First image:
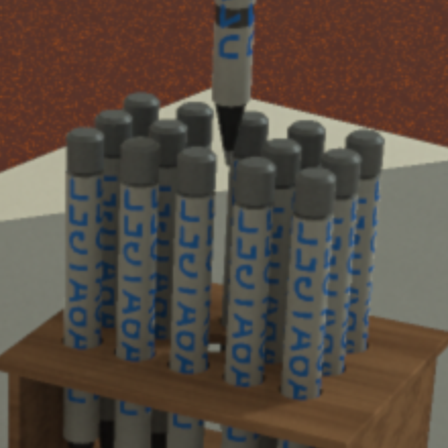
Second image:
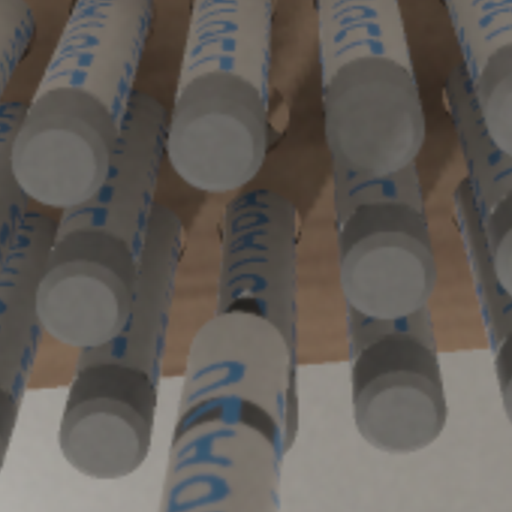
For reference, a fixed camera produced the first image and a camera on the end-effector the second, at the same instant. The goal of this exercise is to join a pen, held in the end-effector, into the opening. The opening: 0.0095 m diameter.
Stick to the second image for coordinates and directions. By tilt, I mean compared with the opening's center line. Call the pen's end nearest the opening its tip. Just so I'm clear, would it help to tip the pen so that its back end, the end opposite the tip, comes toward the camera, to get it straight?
No
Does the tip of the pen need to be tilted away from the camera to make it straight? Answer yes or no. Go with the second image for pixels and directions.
no
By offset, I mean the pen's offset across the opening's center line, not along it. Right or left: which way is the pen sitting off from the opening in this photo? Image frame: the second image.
right
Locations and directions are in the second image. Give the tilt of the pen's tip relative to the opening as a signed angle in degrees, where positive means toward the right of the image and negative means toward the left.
+2°
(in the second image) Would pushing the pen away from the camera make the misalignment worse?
Yes
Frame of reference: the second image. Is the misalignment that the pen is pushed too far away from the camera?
Yes
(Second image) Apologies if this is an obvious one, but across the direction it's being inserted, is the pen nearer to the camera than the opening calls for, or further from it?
further
